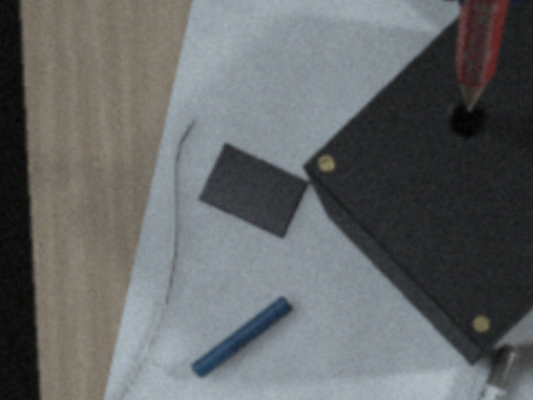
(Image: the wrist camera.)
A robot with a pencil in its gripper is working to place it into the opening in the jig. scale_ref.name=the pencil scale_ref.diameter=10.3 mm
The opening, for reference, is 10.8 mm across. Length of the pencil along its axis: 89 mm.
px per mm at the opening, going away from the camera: 3.3

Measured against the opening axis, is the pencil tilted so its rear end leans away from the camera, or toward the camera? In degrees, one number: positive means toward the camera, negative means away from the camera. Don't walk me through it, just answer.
+2
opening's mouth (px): [467, 117]
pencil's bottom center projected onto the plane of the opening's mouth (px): [467, 123]
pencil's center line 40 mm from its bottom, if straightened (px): [476, 24]

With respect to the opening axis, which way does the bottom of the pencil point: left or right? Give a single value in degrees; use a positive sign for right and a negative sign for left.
-1
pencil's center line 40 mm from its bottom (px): [479, 30]

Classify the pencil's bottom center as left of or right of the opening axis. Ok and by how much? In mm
right, 0.3 mm
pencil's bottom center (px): [469, 108]
